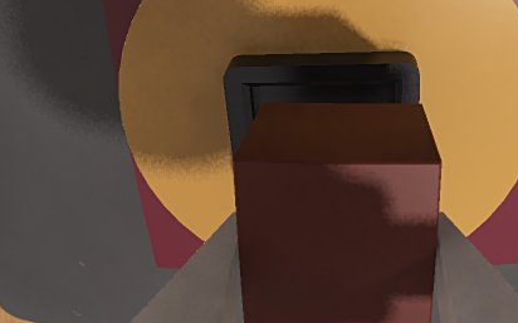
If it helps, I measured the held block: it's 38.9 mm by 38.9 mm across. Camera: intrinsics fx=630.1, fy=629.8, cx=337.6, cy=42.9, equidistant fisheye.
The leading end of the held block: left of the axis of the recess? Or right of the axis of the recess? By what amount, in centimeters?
Right, 0.5 cm

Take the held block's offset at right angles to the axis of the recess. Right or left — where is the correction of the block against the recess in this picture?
Left

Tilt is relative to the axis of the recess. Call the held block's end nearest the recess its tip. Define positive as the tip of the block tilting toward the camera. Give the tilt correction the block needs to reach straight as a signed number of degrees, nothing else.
11

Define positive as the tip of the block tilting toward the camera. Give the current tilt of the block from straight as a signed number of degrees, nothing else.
-11

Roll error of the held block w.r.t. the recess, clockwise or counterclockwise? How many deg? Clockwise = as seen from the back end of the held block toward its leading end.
Clockwise, 2°

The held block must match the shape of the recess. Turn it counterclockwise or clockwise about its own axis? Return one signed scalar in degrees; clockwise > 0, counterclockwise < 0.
-2

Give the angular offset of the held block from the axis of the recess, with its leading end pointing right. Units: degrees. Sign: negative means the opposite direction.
1

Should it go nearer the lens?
No

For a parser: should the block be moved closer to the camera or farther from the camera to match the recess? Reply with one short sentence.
It should be moved farther from the camera.
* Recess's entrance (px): (324, 151)
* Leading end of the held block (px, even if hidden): (342, 176)
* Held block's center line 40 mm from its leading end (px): (336, 253)
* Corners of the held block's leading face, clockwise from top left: (265, 103), (420, 105), (414, 242), (270, 240)
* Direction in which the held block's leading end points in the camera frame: [0.03, -0.18, 0.98]
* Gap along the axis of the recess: 2.6 cm
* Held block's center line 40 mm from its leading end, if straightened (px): (339, 283)
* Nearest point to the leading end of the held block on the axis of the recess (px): (320, 202)
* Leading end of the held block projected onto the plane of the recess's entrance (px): (343, 127)
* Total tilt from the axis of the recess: 11°
